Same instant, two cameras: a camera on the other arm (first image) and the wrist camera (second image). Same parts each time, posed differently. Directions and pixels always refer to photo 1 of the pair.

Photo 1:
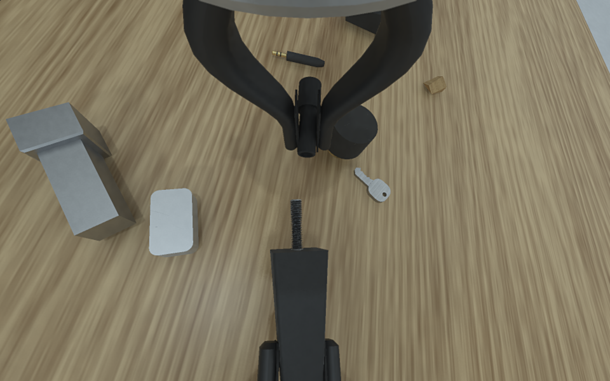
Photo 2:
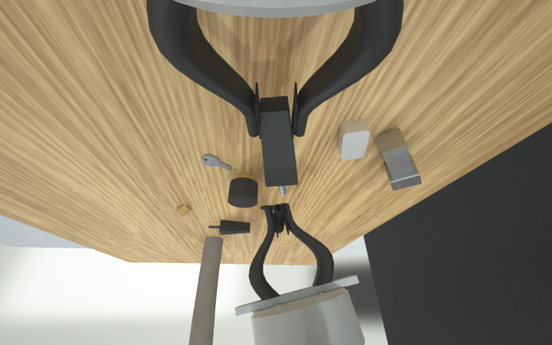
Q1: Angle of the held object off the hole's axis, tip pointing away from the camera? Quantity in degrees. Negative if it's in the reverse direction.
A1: -1
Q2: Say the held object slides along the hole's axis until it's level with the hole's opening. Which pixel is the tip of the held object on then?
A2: (298, 153)

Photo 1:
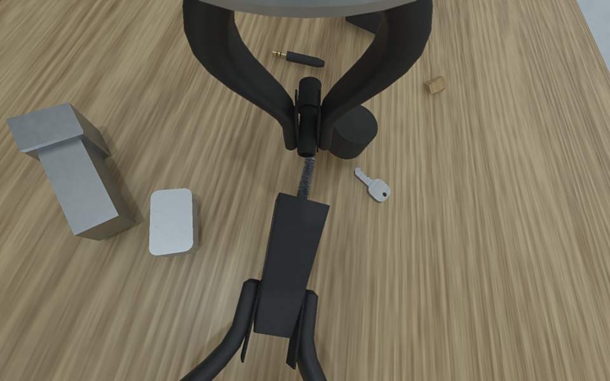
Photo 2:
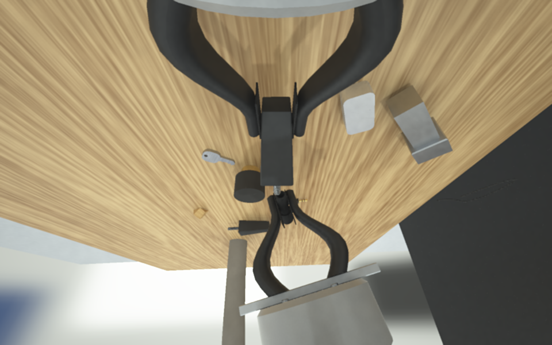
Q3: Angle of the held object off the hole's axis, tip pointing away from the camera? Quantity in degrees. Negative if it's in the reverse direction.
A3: 3
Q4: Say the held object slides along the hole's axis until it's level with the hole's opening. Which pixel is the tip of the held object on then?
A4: (310, 156)

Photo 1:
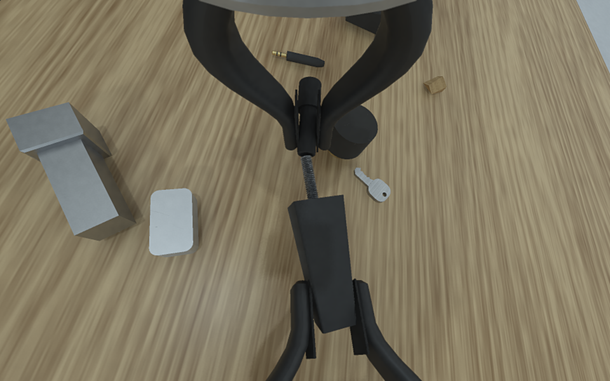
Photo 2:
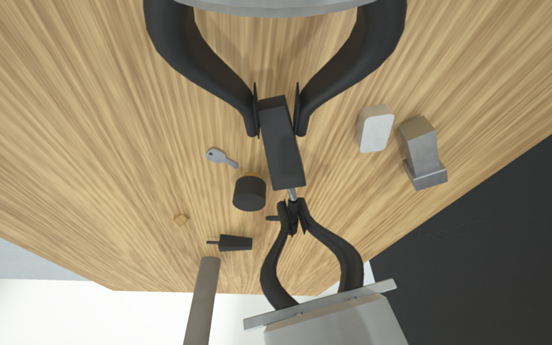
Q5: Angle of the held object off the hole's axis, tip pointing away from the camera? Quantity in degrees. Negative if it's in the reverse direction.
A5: -1
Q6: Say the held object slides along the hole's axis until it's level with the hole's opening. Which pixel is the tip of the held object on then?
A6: (305, 156)

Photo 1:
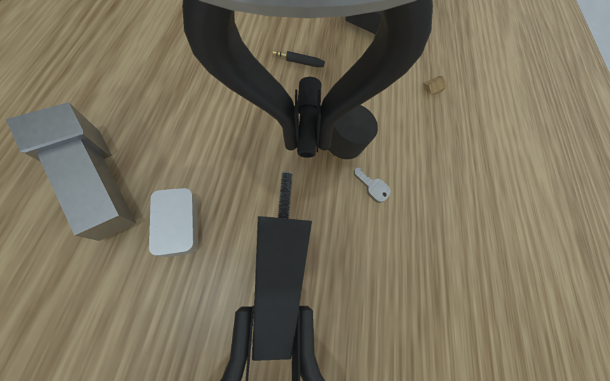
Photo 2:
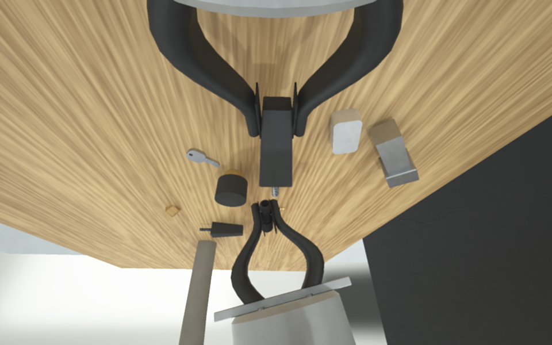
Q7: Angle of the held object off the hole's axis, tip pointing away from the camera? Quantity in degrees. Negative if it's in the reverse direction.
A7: 0
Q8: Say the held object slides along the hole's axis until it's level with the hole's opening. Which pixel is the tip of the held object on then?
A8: (288, 154)

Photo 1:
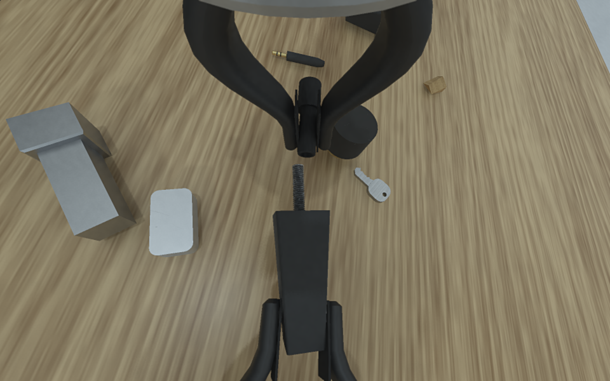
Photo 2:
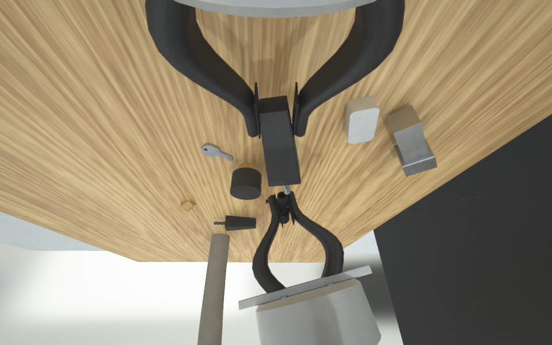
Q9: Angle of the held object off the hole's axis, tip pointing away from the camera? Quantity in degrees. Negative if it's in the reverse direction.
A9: -1
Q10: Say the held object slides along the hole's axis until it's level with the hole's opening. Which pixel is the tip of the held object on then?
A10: (298, 153)

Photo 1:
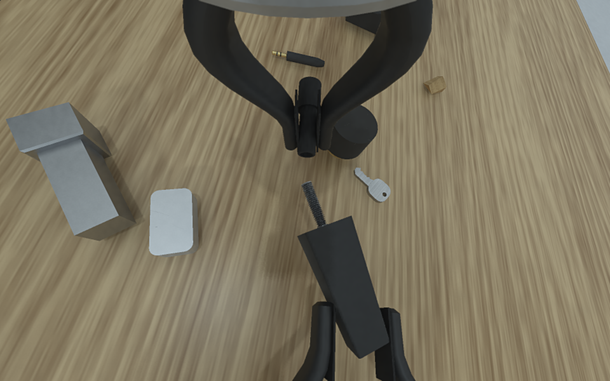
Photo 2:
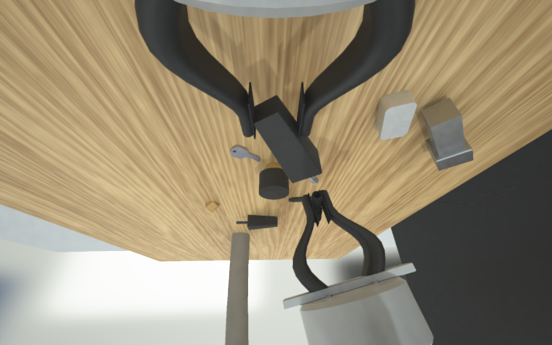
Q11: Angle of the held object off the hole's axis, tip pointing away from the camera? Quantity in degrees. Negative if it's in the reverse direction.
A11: -1
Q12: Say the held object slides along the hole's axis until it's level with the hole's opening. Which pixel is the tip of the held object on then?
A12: (307, 157)
